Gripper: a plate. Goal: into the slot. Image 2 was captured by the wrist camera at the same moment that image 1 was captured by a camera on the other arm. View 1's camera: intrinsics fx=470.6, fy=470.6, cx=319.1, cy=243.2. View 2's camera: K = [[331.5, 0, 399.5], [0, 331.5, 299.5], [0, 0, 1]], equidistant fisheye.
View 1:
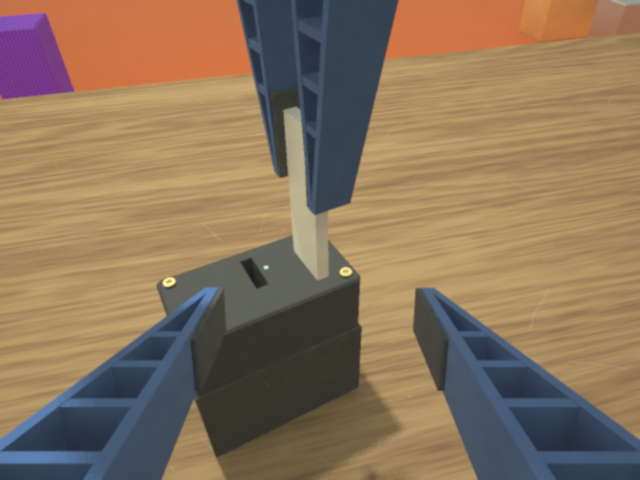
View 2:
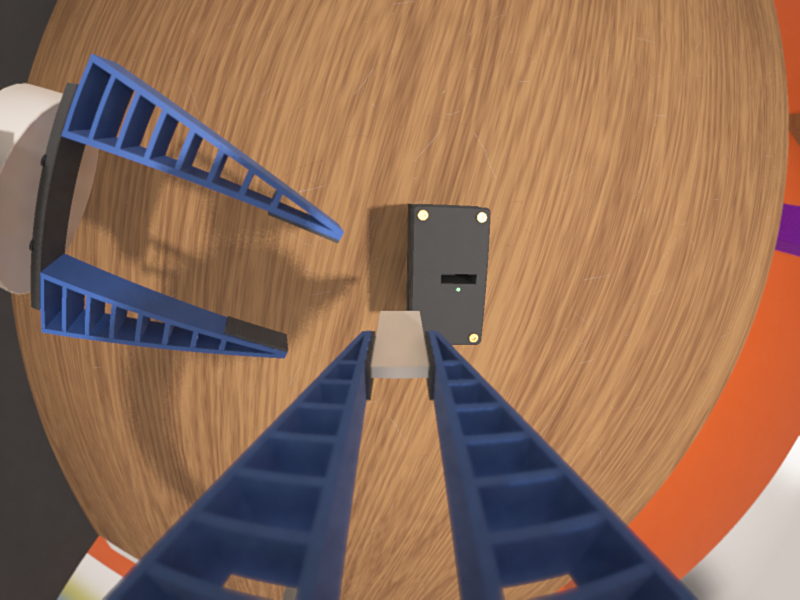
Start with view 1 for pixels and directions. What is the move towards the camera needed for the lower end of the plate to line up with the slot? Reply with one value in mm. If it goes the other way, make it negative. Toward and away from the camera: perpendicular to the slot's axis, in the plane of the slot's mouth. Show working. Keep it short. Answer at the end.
View 1: tip at [310, 263], slot at [253, 272]
View 2: tip at [400, 315], slot at [458, 279]
Let g be the gap along the axis, d the offset away from view 1's camera, and s the offset to the right in view 1
s ≈ 23.1 mm
In view 1 it looks 0.0 mm out along the axis: 0.74 g + 0.67 d - 0.05 s = 0.0
In view 2 it looks -3.2 mm out along the axis: 0.28 g + 0.83 d + 0.48 s = -3.2
Solving: g = 24.7 mm, d = -25.5 mm
Answer: -25.5
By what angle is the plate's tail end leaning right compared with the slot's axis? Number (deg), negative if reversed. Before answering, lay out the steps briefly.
Tip at [310, 263]
20 mm back along its center line: [308, 220]
If it were straight, that would be at [308, 220]
The difference has a component of 0.0 px right
At about 2.9 px/mm, that's 0.0 / 2.9 = 0.0 mm
Its tail end leans asin(0.0 / 20) = 0° that way
Answer: 0
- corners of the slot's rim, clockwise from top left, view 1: [239, 261], [251, 257], [268, 284], [256, 288]
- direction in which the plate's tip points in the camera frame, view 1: [0.02, 0.77, 0.64]
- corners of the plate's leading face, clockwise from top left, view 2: [380, 310], [419, 310], [419, 319], [380, 319]
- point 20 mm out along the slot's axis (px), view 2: [465, 288]
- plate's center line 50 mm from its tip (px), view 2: [400, 362]
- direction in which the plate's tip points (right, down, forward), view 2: [0.00, -0.29, 0.96]
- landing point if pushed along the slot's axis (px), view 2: [400, 300]
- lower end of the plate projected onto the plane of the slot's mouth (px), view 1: [312, 309]
